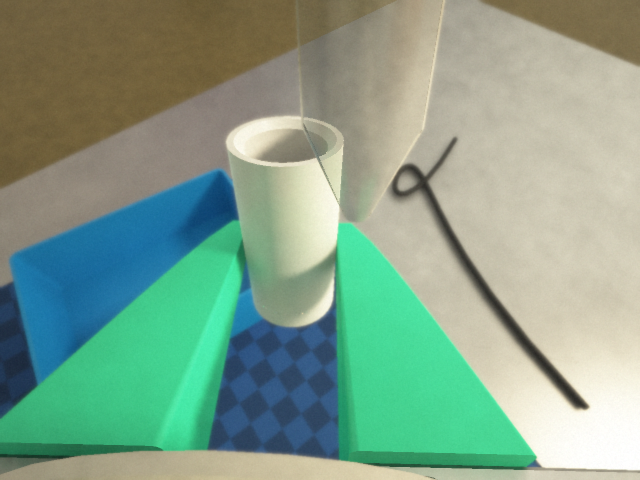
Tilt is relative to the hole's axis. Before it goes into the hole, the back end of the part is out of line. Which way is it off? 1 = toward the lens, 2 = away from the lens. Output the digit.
2
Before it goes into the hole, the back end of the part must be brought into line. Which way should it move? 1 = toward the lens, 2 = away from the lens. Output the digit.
1
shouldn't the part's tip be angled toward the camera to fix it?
no
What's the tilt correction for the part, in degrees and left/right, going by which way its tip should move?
2° left
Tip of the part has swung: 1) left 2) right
2
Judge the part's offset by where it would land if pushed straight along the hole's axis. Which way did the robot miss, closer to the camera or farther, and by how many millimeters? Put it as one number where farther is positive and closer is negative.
-26.4 mm
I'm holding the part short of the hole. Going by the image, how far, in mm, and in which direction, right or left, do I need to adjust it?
11.5 mm, left
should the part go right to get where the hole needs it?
no
